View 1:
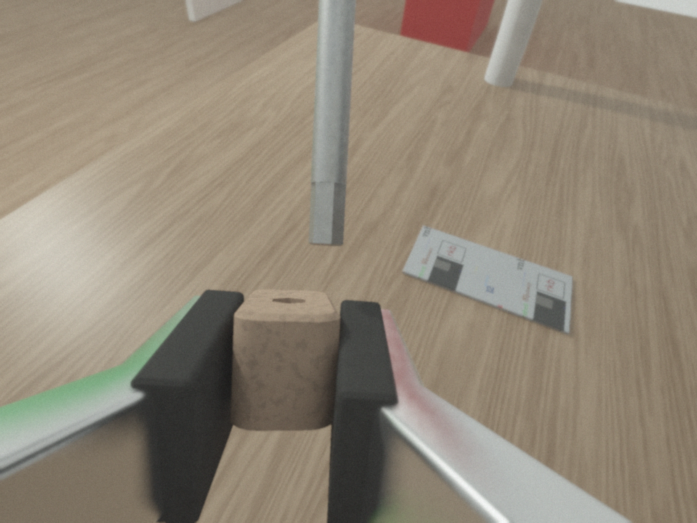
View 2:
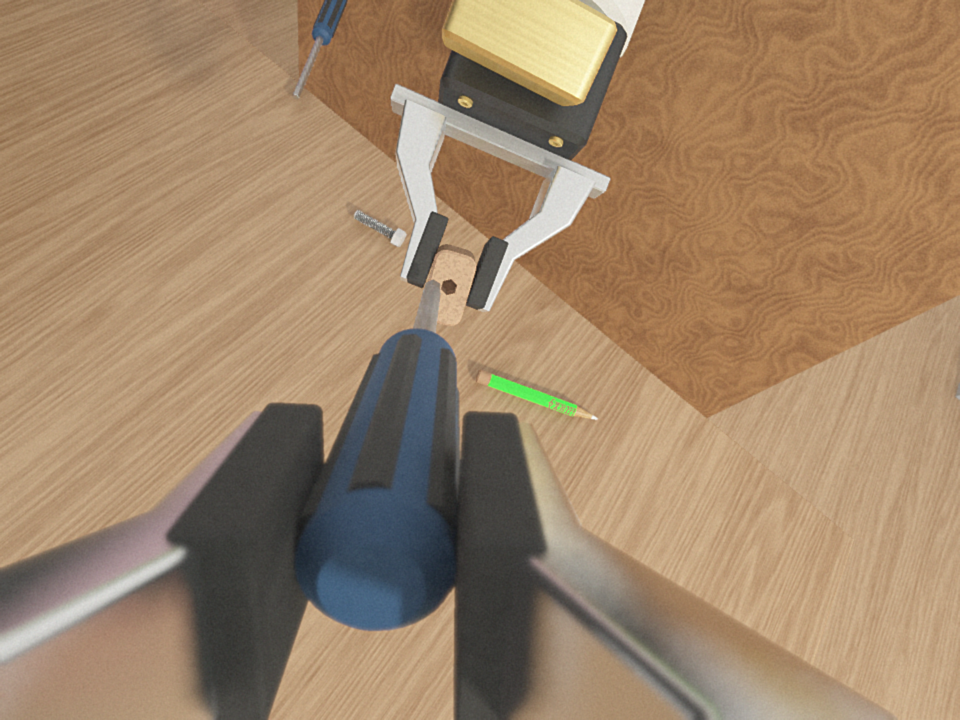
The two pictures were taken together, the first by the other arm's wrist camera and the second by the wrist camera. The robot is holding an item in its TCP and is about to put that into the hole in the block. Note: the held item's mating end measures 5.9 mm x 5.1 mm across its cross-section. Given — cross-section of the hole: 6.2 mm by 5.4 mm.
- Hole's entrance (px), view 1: (288, 300)
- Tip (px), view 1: (325, 245)
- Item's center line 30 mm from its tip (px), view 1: (334, 59)
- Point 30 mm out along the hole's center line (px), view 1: (296, 116)
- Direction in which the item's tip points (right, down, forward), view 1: [-0.05, 1.00, 0.05]
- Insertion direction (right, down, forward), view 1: [-0.05, 1.00, 0.05]
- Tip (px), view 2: (433, 287)
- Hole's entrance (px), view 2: (448, 287)
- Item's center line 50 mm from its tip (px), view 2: (424, 328)
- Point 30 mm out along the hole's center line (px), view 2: (447, 307)
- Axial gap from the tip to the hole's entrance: 0.94 cm
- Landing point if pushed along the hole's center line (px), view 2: (434, 281)
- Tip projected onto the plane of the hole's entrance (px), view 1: (322, 301)

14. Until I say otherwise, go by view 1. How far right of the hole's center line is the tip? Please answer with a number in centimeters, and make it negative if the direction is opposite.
0.56

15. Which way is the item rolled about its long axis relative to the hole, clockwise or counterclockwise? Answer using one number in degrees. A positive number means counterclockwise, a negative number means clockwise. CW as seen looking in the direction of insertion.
13

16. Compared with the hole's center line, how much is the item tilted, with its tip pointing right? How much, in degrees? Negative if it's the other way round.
0

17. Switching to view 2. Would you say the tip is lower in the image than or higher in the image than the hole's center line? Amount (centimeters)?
Higher, 0.20 cm

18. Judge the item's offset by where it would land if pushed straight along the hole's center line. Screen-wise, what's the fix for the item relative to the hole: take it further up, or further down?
Take it further down on the screen.
